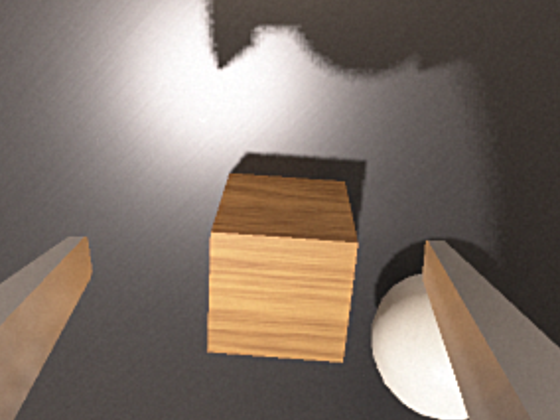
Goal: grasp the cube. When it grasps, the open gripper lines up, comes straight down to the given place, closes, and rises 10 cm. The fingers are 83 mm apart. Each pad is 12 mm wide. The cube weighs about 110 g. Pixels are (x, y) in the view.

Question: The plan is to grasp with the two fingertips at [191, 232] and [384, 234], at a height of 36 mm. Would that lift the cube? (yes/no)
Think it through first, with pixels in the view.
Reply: Way in: clear.
The fingers overlap it by 21 mm from their tips.
Width at the pads: 57 mm
Once gripped, the pads press on it head-on.
Weight: about 110 g
Center of mass: [281, 260], 18 mm horizontally from the middle of where it's gripped
The pads can hold that.
Answer: yes
